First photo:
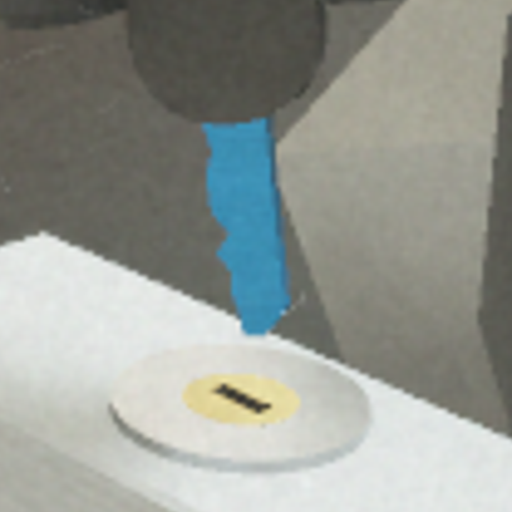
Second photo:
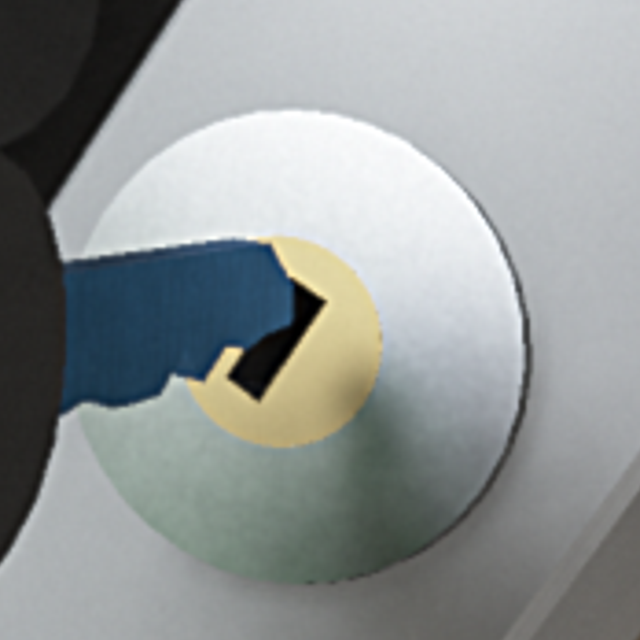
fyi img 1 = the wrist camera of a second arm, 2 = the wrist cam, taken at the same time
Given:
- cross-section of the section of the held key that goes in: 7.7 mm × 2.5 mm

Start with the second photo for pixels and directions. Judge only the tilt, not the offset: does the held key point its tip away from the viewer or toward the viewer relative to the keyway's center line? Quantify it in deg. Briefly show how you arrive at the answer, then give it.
Tip at [273, 301]
20 mm back along its center line: [83, 339]
If it were straight, that would be at [130, 261]
The difference has a component of 34.2 px away from the viewer
At about 18.22 px/mm, that's 34.2 / 18.22 = 1.9 mm
Its back end leans asin(1.9 / 20) = 5° that way, so its tip points toward the viewer
So: 5 degrees toward

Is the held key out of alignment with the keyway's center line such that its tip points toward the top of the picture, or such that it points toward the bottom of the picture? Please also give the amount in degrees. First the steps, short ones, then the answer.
Tip at [273, 301]
20 mm back along its center line: [83, 339]
If it were straight, that would be at [130, 261]
The difference has a component of 87.7 px toward the bottom of the picture
At about 19.98 px/mm, that's 87.7 / 19.98 = 4.4 mm
Its back end leans asin(4.4 / 20) = 13° that way, so its tip points toward the top of the picture
So: 13 degrees up

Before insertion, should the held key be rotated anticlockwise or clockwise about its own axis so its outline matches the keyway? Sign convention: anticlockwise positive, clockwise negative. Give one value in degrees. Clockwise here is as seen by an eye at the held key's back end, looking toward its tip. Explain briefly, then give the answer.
Across its tip, its midline runs from [272, 320] to [274, 281]
Matched to the keyway, that would run from [264, 316] to [281, 285]
So it's rolled about 26° anticlockwise
So: -26

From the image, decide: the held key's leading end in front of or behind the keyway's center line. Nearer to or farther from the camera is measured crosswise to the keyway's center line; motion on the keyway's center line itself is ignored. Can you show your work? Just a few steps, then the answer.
The second photo: tip at [273, 301], keyway at [275, 339]
The first photo: tip at [256, 334], keyway at [240, 398]
Let g be the gap along the axis, d the offset away from the second photo's camera, and s the offset downward in the second photo
s ≈ -2.3 mm
In the second photo it looks 0.6 mm out along the axis: 0.35 g + 0.94 d + 0.03 s = 0.6
In the first photo it looks 7.3 mm out along the axis: 0.9 g + 0.41 d + 0.14 s = 7.3
Solving: g = 9.8 mm, d = -2.9 mm
So: in front
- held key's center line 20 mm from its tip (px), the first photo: [239, 158]
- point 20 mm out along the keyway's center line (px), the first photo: [254, 238]
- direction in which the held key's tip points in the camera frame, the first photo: [0.11, 0.95, 0.30]
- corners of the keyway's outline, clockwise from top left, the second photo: [292, 276], [328, 301], [259, 403], [225, 377]
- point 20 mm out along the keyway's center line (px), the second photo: [149, 311]
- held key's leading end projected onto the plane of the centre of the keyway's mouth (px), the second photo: [327, 316]
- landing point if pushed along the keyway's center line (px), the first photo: [250, 413]

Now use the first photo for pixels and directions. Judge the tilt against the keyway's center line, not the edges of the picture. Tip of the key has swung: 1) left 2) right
2

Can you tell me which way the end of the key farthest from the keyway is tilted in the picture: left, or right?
Left
